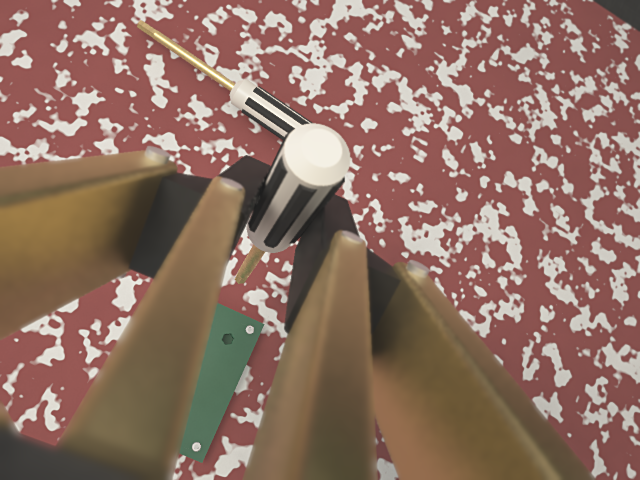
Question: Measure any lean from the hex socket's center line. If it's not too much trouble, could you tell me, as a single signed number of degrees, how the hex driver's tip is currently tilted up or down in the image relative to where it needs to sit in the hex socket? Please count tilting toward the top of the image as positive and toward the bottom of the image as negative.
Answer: -6°

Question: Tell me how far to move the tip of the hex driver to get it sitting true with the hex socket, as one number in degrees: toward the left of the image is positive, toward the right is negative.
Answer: -3°

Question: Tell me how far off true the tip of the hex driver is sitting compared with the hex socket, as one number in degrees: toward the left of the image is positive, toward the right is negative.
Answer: 3°

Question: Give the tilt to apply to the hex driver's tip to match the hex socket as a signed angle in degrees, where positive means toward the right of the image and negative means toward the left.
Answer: +3°

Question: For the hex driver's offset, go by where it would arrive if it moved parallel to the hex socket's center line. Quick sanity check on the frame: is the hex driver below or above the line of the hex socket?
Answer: Above

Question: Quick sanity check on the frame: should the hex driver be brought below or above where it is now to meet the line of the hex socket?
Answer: Below

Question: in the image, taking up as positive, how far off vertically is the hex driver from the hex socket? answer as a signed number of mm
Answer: +22.1 mm

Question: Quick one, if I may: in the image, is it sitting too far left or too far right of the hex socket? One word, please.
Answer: right

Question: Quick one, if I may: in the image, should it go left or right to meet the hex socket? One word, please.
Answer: left

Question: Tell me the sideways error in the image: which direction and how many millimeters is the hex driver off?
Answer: Right, 0.8 mm
